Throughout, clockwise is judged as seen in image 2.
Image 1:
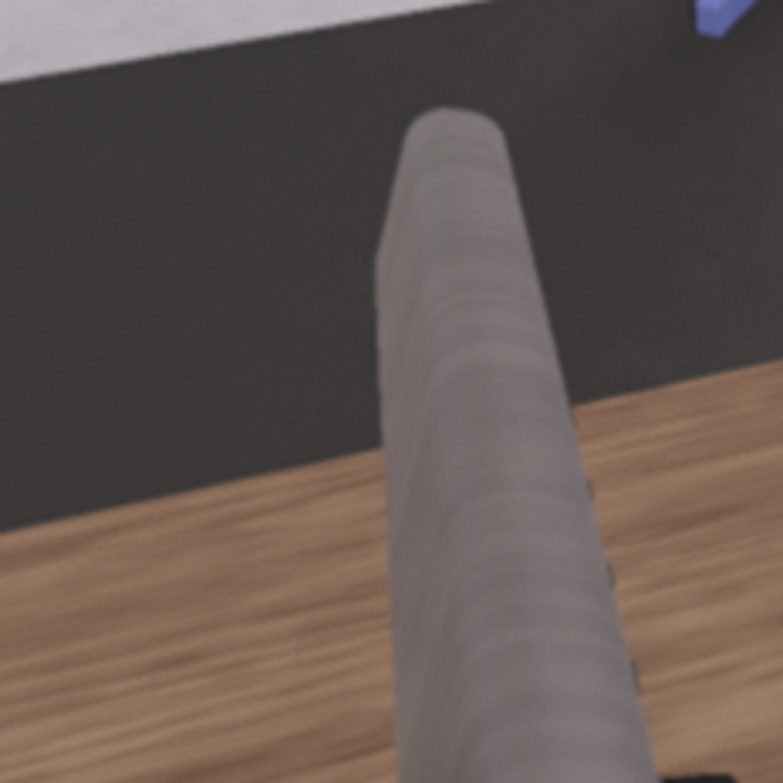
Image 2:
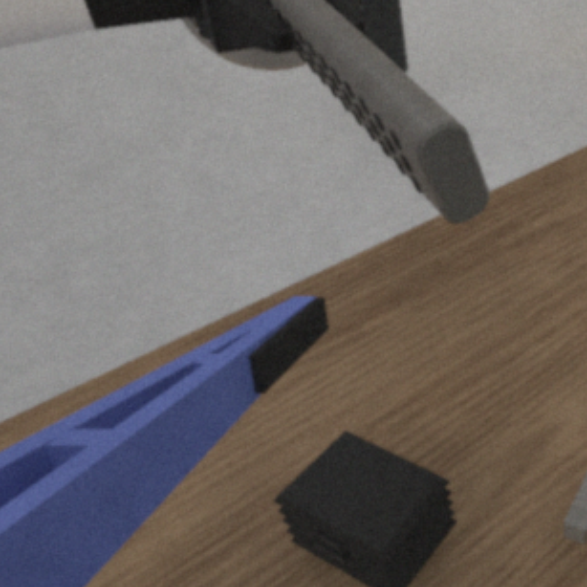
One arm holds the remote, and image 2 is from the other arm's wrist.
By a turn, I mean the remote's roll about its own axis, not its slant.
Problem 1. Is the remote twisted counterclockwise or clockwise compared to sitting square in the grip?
counterclockwise
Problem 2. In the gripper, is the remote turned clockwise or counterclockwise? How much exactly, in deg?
15.7 degrees counterclockwise
